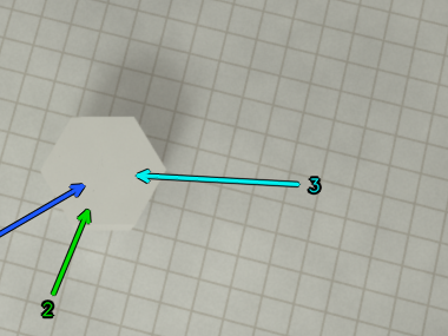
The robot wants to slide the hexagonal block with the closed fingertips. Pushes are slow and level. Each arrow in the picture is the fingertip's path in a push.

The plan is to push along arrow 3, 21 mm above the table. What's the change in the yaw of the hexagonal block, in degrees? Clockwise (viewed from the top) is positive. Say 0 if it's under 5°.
0
